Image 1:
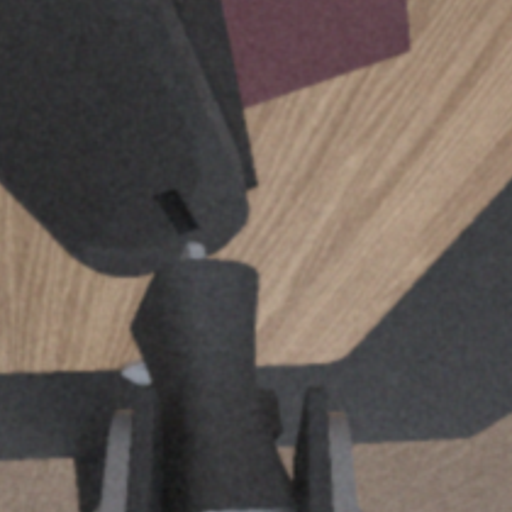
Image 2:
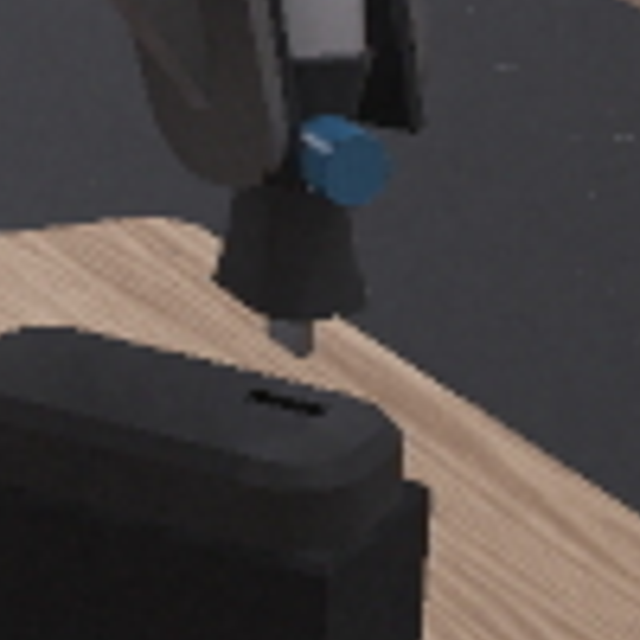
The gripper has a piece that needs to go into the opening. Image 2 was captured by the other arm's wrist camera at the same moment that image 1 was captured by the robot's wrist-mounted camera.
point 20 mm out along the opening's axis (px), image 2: [296, 217]
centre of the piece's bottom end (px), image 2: [289, 346]
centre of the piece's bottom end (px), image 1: [185, 260]
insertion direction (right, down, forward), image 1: [-0.16, -0.94, 0.29]
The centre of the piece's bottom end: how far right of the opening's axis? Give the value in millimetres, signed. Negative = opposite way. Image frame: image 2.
0
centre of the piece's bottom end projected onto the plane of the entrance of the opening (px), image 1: [177, 213]
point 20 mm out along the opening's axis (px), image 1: [203, 372]
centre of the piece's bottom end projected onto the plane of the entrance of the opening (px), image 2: [286, 402]
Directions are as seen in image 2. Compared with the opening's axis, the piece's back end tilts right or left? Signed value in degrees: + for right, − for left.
-2
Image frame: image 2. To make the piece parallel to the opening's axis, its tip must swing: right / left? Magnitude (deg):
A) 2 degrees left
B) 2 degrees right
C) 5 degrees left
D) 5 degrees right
A
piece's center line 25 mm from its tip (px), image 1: [218, 467]
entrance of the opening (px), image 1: [177, 213]
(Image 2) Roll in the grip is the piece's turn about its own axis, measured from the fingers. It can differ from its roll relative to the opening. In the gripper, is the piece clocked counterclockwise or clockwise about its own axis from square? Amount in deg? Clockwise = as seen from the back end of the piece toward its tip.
clockwise, 20 degrees
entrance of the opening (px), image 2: [286, 402]
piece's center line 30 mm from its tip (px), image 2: [292, 56]
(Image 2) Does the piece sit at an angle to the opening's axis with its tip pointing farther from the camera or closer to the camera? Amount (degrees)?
closer, 2 degrees
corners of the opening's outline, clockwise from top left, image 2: [243, 397], [255, 389], [330, 408], [318, 416]
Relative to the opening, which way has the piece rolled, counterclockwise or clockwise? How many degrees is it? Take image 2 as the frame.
clockwise, 37 degrees
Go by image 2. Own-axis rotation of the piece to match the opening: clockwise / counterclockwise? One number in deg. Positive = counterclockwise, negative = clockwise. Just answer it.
+37
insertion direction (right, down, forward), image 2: [-0.13, 0.90, 0.41]
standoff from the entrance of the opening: 6 mm
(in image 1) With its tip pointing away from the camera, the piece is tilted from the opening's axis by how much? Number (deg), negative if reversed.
+3
